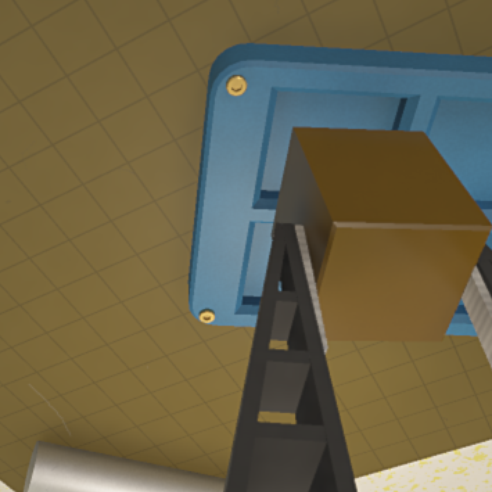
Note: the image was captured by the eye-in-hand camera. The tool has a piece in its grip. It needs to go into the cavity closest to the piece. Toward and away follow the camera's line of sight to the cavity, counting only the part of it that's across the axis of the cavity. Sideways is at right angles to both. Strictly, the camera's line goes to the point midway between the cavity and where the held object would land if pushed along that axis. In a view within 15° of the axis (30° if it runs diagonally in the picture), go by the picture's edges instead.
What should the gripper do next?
Swing the piece's rear end 4 degrees left, pivoting on its leading end. Then guide it straight in.
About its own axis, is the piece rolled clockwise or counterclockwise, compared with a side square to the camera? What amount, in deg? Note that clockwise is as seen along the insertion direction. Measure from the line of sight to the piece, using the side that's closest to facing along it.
clockwise, 33 degrees
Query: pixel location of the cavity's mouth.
(331, 155)
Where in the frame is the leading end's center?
(343, 184)
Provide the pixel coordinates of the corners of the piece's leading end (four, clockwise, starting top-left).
(294, 127), (419, 132), (385, 234), (273, 231)
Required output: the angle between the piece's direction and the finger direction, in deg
5 degrees
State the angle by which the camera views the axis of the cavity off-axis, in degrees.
34 degrees
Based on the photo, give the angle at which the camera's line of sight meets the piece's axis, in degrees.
37 degrees
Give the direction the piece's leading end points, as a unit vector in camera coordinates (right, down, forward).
[-0.06, -0.60, 0.79]
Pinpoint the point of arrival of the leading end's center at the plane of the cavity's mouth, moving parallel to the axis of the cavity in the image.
(332, 155)
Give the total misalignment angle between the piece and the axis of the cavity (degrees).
4 degrees
